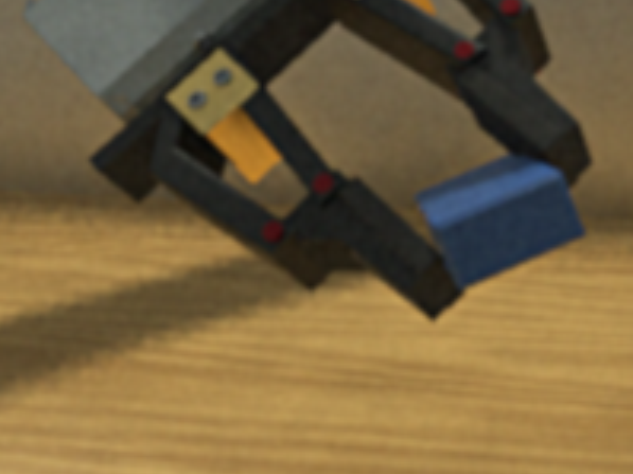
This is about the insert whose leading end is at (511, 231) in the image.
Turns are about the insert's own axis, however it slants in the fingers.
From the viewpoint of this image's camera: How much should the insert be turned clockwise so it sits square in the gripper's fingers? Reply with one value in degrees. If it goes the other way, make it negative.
-20
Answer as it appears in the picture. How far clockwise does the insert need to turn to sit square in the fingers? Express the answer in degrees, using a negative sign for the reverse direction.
-20
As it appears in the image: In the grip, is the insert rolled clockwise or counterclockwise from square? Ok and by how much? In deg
Clockwise, 20°
